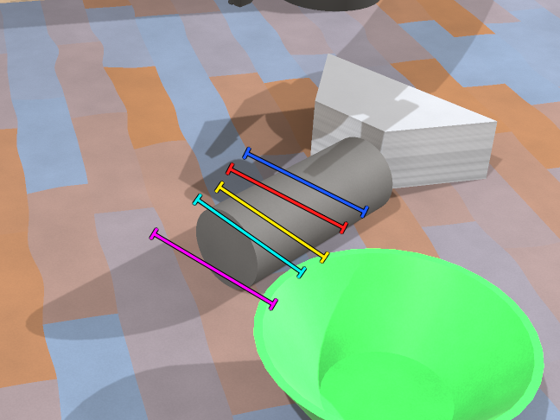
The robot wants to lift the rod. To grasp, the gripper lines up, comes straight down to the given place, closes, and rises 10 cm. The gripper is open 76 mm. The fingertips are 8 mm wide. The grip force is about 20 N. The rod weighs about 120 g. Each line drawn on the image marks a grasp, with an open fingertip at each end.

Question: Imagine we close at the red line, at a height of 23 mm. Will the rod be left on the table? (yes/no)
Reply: no
